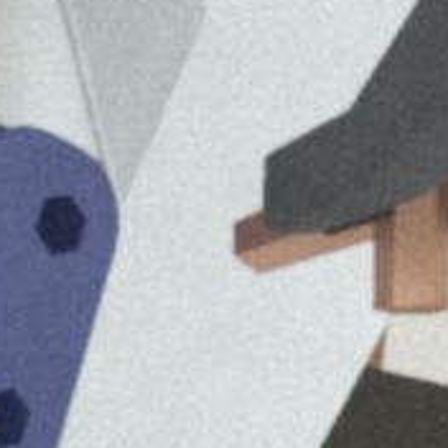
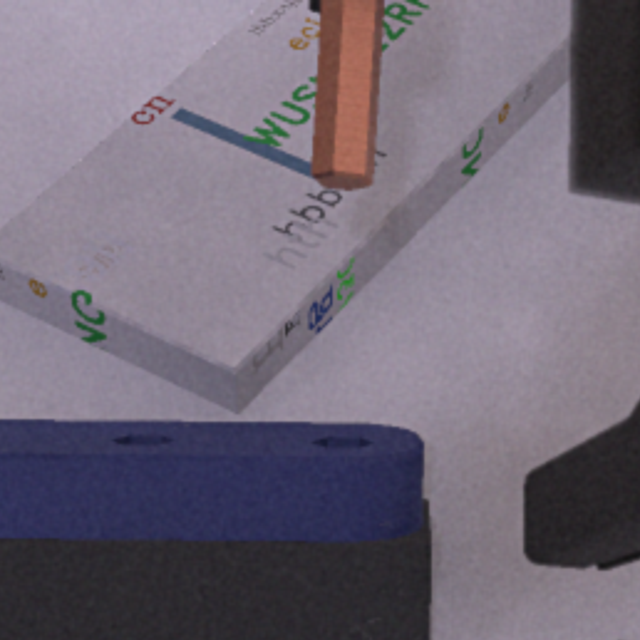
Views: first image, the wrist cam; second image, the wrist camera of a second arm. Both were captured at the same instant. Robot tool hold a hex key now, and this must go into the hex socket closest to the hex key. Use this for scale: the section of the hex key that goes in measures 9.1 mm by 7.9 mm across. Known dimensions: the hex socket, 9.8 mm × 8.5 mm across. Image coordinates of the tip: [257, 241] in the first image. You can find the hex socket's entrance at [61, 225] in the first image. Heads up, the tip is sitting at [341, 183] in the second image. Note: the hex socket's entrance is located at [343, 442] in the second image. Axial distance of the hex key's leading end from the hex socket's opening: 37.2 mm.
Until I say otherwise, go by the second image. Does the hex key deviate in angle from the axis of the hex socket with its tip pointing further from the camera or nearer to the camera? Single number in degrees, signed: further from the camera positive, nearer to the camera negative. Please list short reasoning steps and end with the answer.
If it were straight, the hex key would be seen about 87° from end-on
It's seen about 105° from end-on
Its back end leans 105 - 87 = 18° further from the camera, so its tip points nearer to the camera
Answer: -18
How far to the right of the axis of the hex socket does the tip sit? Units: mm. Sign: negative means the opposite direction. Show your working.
Tip at [341, 183], hex socket at [343, 442]
Gap along the axis ≈ 37.2 mm
Pushed straight in, it lands at [341, 449]
Its miss has a component of 2.0 px to the left
Scale that way ≈ 6.68 px/mm
Offset = 2.0 / 6.68 = 0.3 mm
Answer: -0.3
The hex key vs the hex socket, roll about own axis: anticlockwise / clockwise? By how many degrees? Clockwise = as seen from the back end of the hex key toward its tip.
Anticlockwise, 15°
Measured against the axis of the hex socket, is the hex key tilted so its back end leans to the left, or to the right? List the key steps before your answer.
Tip at [341, 183]
20 mm back along its center line: [351, 36]
If it were straight, that would be at [342, 28]
The difference has a component of 8.8 px to the right
At about 7.23 px/mm, that's 8.8 / 7.23 = 1.2 mm
Its back end leans asin(1.2 / 20) = 3° that way, so its tip points to the left
Answer: Right
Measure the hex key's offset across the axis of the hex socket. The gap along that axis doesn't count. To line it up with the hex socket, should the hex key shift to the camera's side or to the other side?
the other side
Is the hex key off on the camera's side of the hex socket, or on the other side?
the camera's side
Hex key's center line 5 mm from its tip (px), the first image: [275, 236]
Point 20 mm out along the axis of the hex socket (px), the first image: [145, 225]
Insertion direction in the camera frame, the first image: [-0.63, -0.13, 0.77]
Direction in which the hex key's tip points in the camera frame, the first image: [-0.38, 0.01, 0.92]
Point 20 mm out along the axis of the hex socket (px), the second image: [343, 305]
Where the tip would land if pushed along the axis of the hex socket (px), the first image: [89, 239]
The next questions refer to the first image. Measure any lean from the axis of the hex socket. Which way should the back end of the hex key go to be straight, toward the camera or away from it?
Away from the camera, by 16°.
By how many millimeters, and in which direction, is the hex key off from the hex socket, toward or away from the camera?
5.4 mm away from the camera
